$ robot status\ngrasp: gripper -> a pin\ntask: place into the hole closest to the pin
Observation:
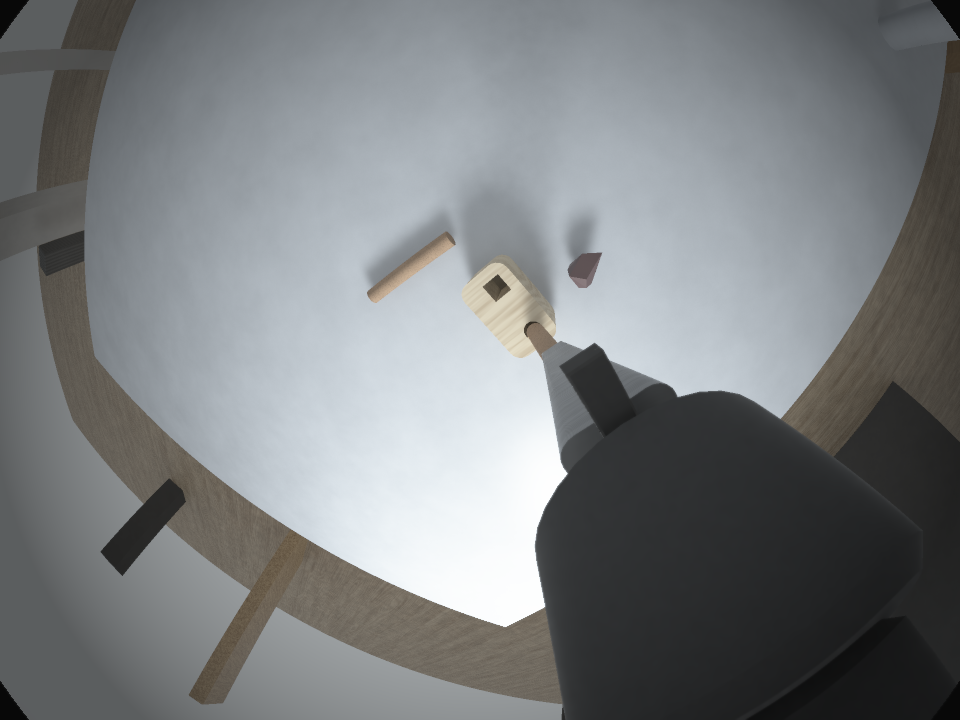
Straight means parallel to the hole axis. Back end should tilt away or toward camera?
away
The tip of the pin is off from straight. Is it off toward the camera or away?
away
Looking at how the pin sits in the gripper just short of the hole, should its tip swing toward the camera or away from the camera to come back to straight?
Its tip should swing 8° toward the camera.
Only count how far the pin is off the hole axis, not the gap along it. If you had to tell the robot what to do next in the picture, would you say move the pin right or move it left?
I'd say move it left.
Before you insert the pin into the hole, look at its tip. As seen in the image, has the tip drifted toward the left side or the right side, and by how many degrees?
The left side, 11 degrees
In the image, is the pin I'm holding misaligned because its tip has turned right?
No
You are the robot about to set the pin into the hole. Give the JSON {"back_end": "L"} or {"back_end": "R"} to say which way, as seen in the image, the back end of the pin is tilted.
{"back_end": "R"}
